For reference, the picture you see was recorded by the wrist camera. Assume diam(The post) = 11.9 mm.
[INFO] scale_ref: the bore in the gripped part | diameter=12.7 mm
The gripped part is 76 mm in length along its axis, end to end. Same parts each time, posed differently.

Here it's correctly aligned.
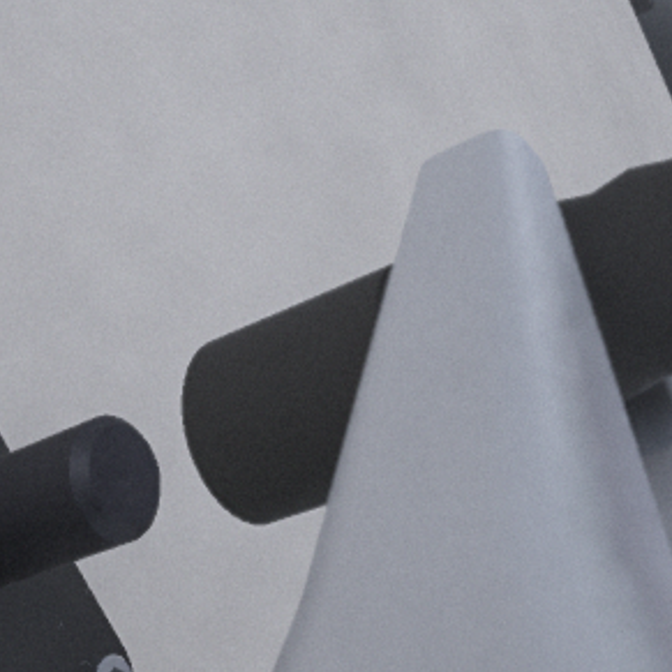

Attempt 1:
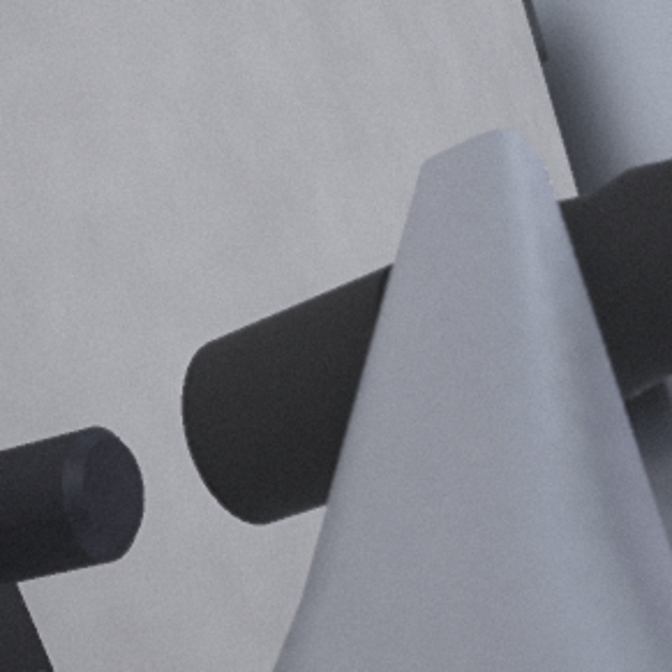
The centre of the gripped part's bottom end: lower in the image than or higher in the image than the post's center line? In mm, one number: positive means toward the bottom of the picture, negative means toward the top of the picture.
-2.5
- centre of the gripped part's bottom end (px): [242, 429]
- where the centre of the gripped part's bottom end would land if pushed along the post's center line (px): [120, 460]
